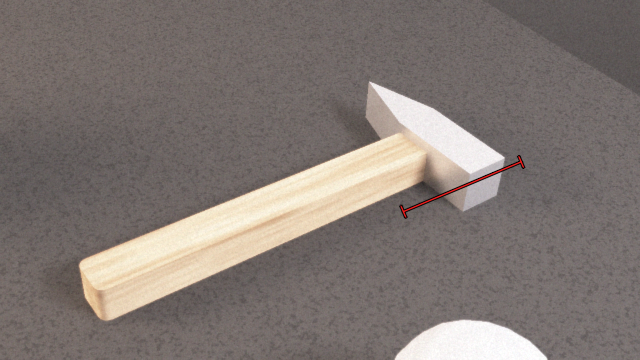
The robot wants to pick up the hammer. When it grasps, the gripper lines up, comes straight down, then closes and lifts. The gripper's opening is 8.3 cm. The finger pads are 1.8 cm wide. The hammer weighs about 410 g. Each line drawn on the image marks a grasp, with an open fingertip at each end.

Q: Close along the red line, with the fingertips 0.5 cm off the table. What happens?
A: It's held firmly, and lifts cleanly.

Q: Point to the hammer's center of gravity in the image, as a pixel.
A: [416, 154]
